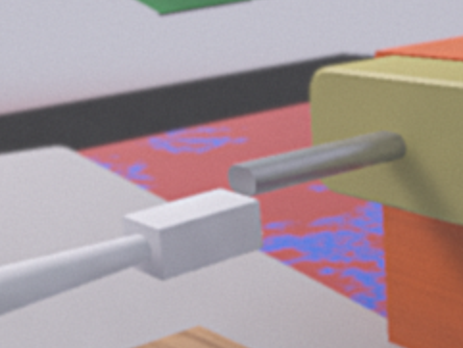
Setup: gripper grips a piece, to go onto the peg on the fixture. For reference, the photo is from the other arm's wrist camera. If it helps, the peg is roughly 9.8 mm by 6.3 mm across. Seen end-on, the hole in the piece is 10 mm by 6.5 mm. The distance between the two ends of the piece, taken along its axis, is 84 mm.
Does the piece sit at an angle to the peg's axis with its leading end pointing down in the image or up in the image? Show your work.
Leading end at (241, 217)
50 mm back along its center line: (29, 282)
If it were straight, that would be at (28, 274)
The difference has a component of 7.9 px down in the image
At about 5.45 px/mm, that's 7.9 / 5.45 = 1.4 mm
Its rear end leans asin(1.4 / 50) = 2° that way, so its leading end points up in the image
=> Up

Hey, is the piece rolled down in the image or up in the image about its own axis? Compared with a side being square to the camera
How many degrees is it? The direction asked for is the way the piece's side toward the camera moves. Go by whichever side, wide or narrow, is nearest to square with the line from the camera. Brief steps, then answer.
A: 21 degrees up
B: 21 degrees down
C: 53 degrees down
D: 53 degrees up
Across its leading end, its midline runs from (239, 193) to (243, 241)
Square to the camera, that would run from (234, 193) to (248, 242)
So it's rolled about 21° down in the image
=> B

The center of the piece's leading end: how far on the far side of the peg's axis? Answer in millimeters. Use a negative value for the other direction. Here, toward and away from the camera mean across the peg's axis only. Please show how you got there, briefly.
Leading end at (241, 217), peg at (241, 180)
Gap along the axis ≈ 0.3 mm
Pushed straight on, it lands at (242, 217)
Its miss has a component of 8.1 px away from the camera
Scale that way ≈ 2.7 px/mm
Offset = 8.1 / 2.7 = 3.0 mm
=> 3.0

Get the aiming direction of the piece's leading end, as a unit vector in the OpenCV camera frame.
[0.82, -0.15, 0.55]

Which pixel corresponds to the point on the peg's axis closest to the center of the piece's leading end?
(240, 181)

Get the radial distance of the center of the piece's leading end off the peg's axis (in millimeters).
8.1 mm
